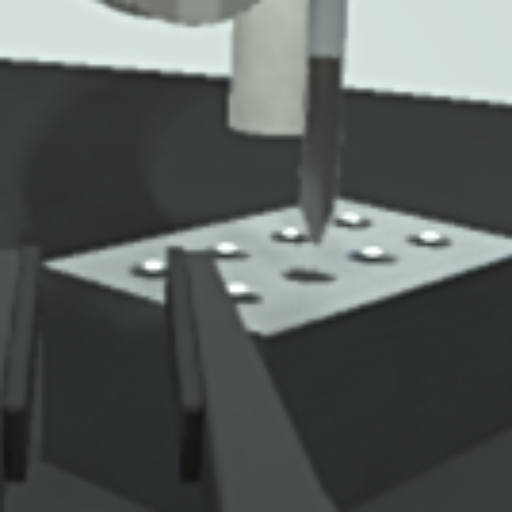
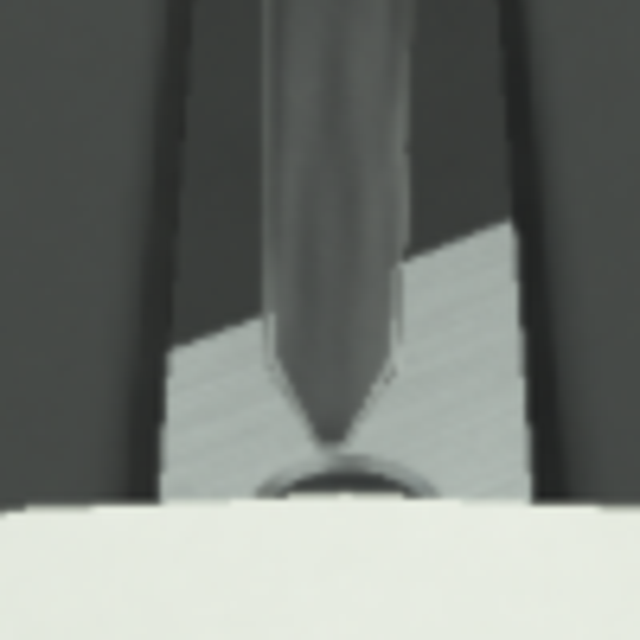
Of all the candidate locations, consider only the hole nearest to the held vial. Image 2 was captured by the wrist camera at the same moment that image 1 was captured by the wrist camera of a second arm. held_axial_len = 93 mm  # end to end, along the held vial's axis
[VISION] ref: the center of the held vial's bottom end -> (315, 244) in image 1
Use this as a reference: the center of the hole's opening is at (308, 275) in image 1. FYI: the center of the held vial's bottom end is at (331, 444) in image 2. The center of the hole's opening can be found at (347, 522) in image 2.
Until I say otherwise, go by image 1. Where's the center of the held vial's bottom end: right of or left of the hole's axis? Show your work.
Tip at (315, 244), hole at (308, 275)
Gap along the axis ≈ 7.6 mm
Pushed straight in, it lands at (313, 275)
Its miss has a component of 5.2 px right
Scale that way ≈ 4.08 px/mm
Offset = 5.2 / 4.08 = 1.3 mm
Answer: right
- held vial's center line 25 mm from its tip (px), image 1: (321, 142)
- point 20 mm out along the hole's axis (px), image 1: (313, 194)
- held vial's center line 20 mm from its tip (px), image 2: (334, 226)
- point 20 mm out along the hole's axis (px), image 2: (351, 315)
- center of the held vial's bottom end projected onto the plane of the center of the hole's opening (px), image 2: (330, 519)
